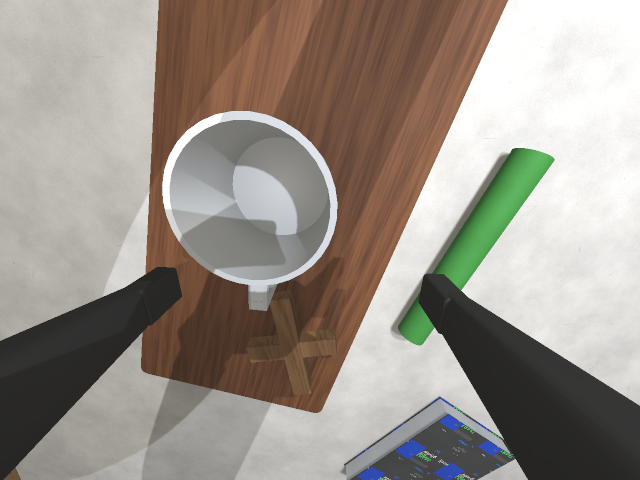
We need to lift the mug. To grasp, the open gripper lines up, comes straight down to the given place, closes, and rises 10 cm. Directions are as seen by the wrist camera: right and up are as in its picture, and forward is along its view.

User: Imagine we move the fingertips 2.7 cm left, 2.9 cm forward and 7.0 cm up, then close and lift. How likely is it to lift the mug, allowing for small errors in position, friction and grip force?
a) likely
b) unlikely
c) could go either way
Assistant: c
